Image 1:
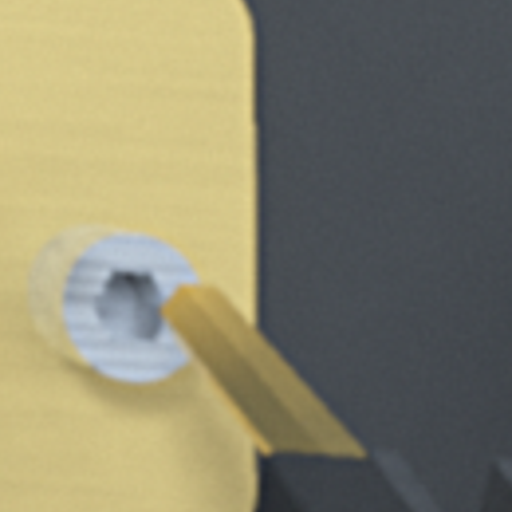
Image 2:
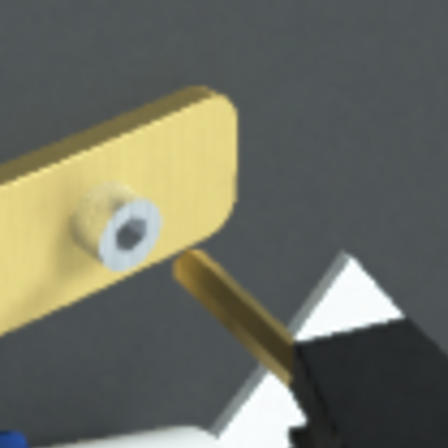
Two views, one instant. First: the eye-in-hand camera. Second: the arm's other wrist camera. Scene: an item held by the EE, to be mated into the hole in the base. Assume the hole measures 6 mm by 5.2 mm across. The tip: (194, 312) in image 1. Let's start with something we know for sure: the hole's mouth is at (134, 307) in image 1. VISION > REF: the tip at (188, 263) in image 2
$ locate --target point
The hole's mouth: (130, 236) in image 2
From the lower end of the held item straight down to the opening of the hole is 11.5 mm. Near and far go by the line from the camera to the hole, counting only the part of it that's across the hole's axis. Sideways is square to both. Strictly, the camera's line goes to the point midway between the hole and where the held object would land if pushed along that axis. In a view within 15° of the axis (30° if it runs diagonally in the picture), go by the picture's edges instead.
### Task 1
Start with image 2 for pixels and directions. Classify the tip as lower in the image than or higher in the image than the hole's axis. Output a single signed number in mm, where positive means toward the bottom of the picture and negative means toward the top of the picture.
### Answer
-1.3

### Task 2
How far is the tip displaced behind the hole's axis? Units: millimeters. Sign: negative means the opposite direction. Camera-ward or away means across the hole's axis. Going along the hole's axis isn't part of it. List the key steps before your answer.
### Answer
Image 2: tip at (188, 263), hole at (130, 236)
Image 1: tip at (194, 312), hole at (134, 307)
Let g be the gap along the axis, d the offset away from image 2's camera, and s the offset downward in image 2
s ≈ -1.3 mm
In image 2 it looks 8.9 mm out along the axis: 0.75 g + 0.66 d = 8.9
In image 1 it looks -1.0 mm across the axis (down is positive): -0.84 d + 0.54 s = -1.0
Solving: g = 11.6 mm, d = 0.4 mm
Final answer: +0.4

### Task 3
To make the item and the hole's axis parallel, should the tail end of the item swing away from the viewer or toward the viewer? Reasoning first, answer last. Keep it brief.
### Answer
If it were straight, the item would be seen about 52° from end-on
It's seen about 37° from end-on
Its tail end leans 52 - 37 = 15° toward the viewer, so its tip points away from the viewer
Final answer: away
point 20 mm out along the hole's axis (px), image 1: (259, 347)
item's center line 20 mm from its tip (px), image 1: (295, 432)
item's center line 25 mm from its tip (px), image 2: (274, 346)
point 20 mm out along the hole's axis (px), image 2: (222, 297)
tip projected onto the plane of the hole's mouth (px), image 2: (137, 229)
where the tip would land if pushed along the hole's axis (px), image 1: (126, 291)

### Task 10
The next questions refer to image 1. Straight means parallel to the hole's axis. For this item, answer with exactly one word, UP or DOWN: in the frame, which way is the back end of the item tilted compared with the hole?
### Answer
DOWN

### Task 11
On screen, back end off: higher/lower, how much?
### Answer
Lower, 16°
